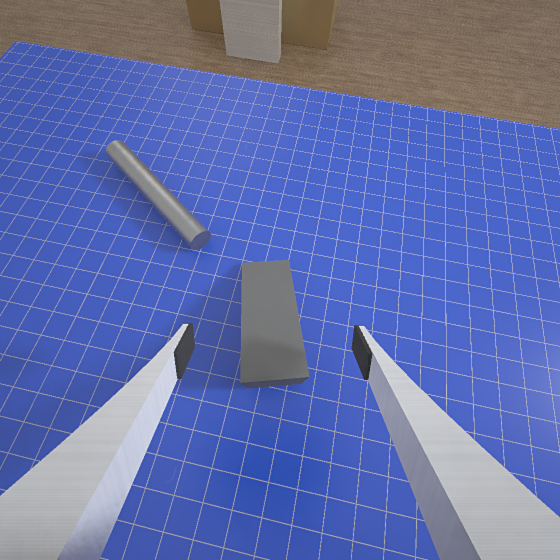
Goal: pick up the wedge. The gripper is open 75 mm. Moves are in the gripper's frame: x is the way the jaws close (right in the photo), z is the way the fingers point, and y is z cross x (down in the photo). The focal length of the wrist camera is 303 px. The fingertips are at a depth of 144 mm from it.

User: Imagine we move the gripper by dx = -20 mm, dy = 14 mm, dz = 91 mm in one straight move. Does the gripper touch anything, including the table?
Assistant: Yes

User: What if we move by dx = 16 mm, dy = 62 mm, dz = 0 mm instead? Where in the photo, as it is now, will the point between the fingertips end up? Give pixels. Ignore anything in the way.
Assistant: (301, 432)

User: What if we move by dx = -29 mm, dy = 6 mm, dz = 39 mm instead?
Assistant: (225, 308)
